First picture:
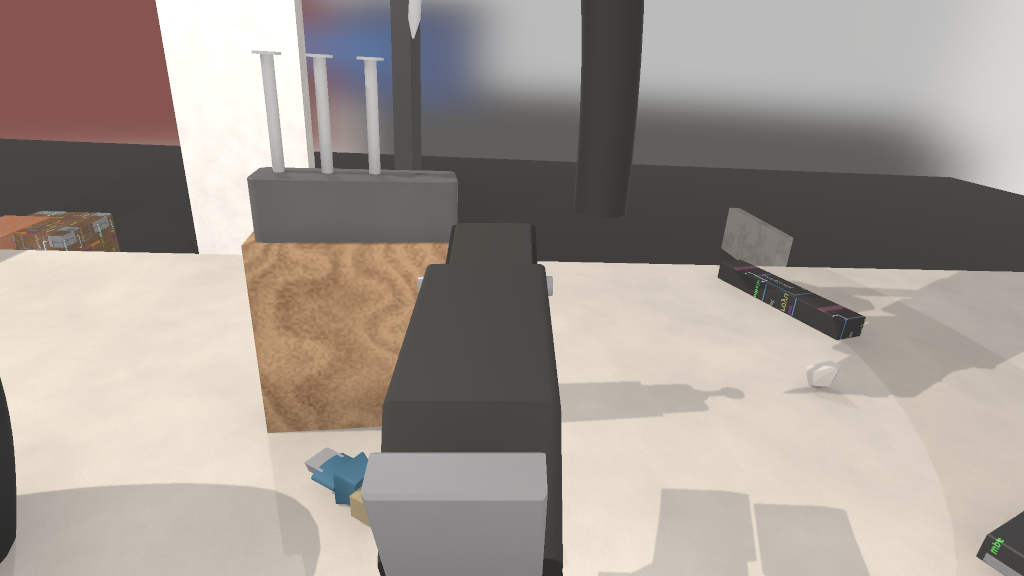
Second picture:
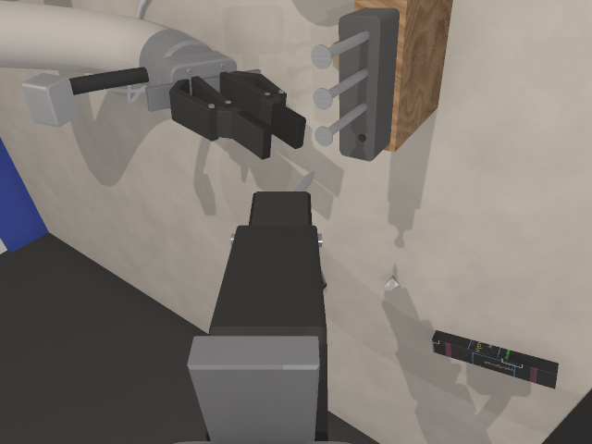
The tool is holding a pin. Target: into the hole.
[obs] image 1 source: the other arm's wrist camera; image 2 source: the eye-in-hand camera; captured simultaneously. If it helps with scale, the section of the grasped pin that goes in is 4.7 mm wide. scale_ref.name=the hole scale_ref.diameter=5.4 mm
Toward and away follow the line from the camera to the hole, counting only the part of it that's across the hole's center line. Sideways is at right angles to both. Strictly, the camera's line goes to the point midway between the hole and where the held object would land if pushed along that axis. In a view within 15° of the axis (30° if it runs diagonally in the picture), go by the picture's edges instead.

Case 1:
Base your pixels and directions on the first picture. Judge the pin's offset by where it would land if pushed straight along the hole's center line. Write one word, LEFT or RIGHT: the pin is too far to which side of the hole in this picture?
LEFT
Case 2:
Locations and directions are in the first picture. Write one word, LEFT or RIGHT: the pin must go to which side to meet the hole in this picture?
RIGHT
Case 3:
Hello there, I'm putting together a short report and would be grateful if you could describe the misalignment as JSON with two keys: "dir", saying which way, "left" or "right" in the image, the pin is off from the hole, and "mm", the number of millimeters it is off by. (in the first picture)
{"dir": "left", "mm": 2}
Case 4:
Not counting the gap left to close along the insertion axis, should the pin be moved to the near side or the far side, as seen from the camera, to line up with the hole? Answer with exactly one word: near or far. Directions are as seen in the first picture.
far
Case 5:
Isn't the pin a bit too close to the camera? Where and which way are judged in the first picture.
Yes
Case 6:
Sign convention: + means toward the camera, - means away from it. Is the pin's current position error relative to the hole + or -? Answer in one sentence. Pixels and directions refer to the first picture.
The error is +.
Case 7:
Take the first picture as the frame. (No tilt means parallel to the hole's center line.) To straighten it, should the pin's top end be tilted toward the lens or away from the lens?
Toward the lens, 9 degrees.
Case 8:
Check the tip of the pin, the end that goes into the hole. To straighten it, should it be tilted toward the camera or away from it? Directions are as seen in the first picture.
Away from it
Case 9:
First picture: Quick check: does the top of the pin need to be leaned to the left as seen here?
Yes.
